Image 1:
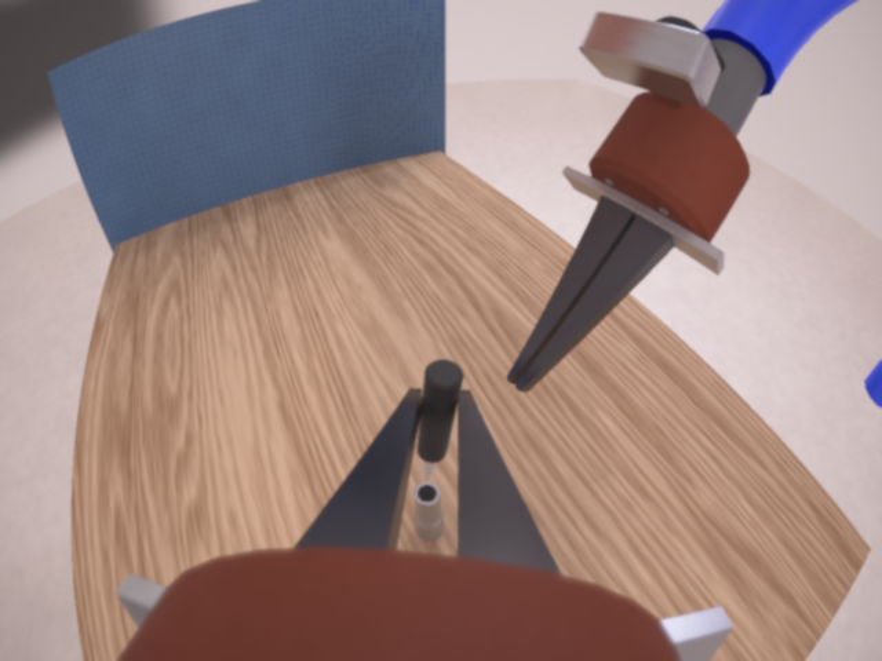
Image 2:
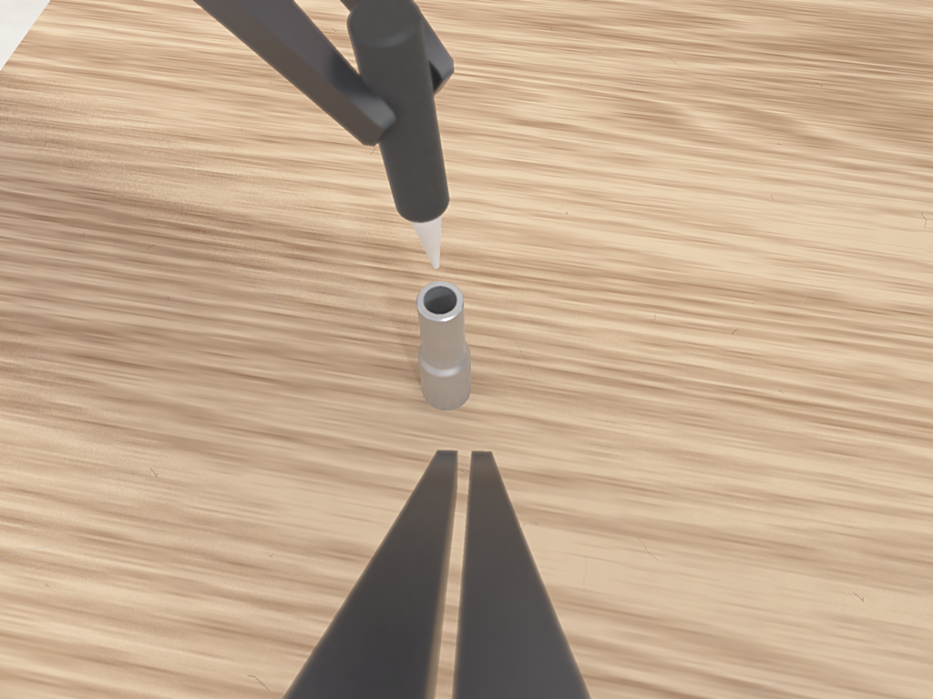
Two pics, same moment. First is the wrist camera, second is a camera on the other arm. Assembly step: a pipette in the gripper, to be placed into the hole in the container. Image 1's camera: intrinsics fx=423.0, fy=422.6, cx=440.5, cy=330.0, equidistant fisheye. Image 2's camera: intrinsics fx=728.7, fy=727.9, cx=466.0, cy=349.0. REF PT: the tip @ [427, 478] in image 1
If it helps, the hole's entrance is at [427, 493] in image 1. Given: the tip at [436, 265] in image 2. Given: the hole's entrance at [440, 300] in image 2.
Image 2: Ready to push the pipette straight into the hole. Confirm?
No. Swing the pipette's tail end 4° right and 4° away from the camera, pivoting on its tip. Then slide it straight in.
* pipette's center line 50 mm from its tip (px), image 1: [435, 428]
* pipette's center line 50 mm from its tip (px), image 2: [411, 150]
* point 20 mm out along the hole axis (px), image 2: [437, 262]
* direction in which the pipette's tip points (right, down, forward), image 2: [0.07, 0.42, 0.91]
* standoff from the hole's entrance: 19 mm
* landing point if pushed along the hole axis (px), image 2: [438, 301]
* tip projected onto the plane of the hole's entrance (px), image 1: [428, 493]

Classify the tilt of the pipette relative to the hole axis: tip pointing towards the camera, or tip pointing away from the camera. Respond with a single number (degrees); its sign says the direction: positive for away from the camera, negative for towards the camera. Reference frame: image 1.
+1
